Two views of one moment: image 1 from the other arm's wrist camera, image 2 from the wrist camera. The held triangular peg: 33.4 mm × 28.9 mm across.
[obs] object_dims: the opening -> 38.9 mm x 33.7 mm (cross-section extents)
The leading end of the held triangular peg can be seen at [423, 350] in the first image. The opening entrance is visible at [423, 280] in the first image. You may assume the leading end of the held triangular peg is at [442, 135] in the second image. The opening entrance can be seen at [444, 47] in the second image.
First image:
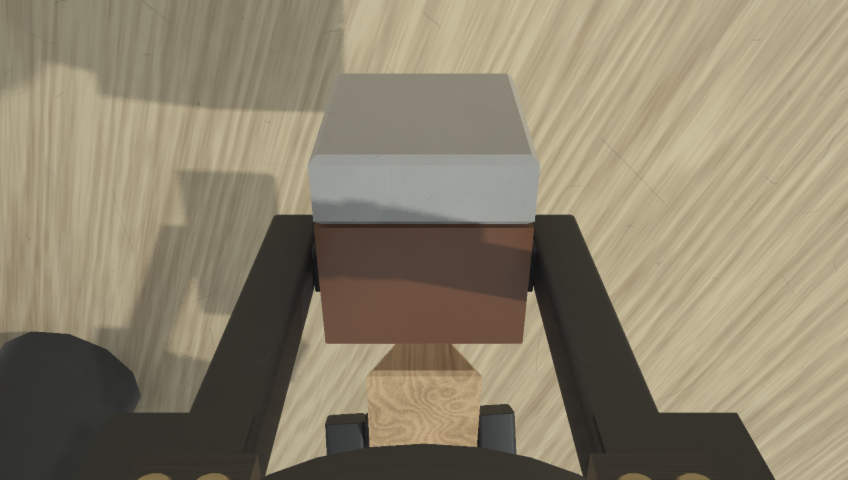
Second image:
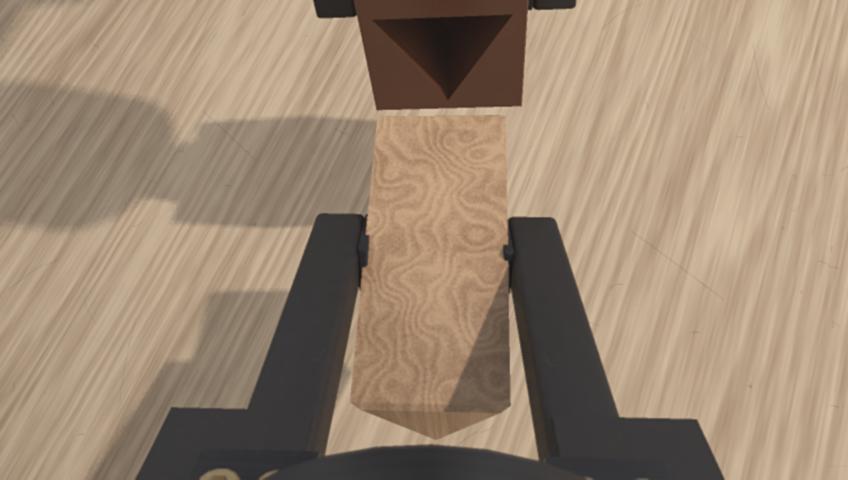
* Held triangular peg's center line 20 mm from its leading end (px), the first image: [423, 397]
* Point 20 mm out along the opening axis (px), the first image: [423, 337]
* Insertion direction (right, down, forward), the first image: [0.00, -0.85, -0.53]
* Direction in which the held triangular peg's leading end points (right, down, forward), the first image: [0.01, -0.83, -0.56]
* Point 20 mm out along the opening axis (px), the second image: [442, 100]
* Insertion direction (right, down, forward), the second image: [0.03, -0.86, 0.51]
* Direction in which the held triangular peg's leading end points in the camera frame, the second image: [0.04, -0.87, 0.49]
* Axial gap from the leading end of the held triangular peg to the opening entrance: 28.8 mm
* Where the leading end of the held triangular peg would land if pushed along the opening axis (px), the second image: [444, 58]
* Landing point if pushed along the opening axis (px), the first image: [423, 270]

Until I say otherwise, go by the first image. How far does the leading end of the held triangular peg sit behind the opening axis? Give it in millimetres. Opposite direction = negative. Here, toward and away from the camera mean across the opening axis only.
4.3

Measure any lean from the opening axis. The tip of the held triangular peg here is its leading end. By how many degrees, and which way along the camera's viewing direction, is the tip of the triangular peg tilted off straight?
2° toward the camera

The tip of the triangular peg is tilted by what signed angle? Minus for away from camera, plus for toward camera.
+2°

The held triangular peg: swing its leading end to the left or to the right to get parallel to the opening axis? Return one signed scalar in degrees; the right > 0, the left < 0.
-1

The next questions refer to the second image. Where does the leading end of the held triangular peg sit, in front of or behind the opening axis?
Behind

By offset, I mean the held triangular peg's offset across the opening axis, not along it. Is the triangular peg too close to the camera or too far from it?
Too far

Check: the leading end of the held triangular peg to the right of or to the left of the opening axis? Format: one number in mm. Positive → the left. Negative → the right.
-0.3
